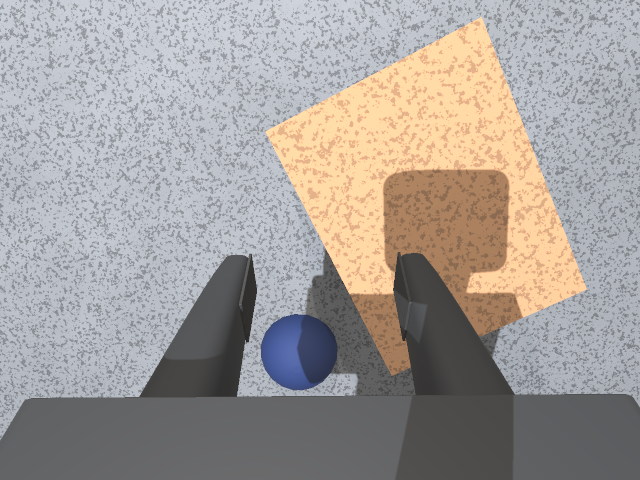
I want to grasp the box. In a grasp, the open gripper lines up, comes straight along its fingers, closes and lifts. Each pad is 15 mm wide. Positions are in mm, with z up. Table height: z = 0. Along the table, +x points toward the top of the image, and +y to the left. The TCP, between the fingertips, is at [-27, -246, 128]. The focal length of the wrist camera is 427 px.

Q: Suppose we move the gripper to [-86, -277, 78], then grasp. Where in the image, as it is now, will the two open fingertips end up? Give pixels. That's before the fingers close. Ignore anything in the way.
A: [347, 367] and [441, 367]

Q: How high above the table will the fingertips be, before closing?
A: 78 mm

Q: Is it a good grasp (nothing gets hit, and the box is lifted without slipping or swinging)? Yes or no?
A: No
